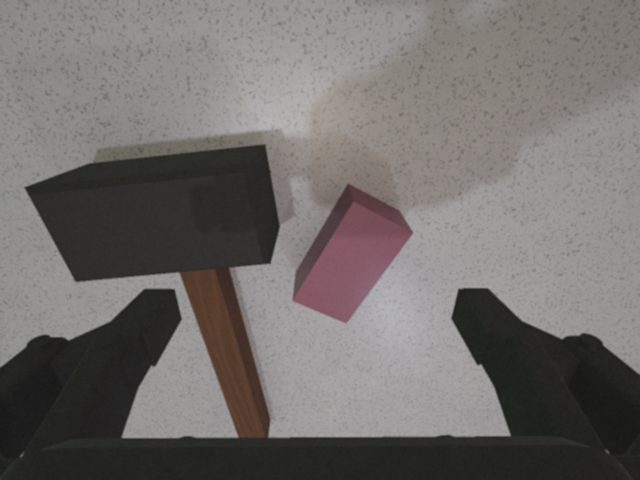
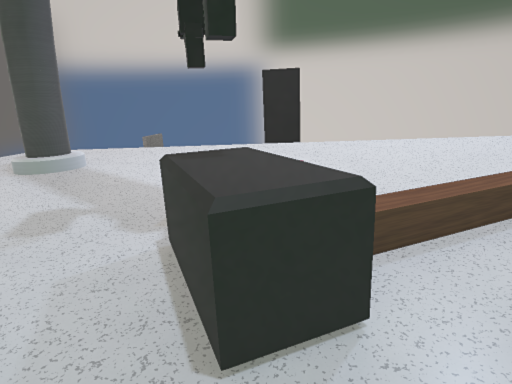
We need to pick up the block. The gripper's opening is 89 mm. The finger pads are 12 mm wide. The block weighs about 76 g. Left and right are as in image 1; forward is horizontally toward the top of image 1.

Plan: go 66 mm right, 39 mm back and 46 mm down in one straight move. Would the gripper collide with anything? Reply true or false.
false
